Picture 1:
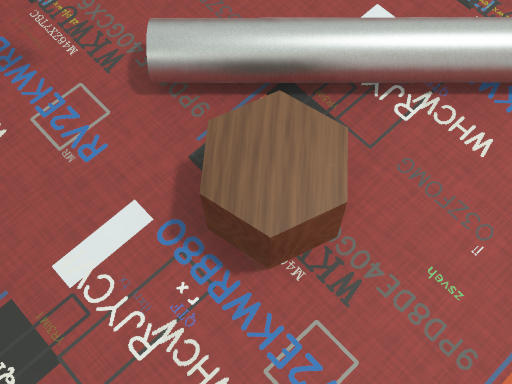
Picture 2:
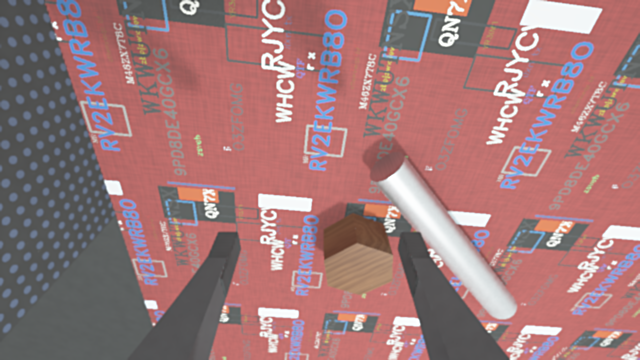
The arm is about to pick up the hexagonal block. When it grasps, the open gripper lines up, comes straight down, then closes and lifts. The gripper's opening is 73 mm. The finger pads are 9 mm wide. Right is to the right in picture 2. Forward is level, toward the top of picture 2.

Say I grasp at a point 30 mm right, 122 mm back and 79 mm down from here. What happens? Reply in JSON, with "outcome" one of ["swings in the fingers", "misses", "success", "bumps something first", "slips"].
{"outcome": "slips"}
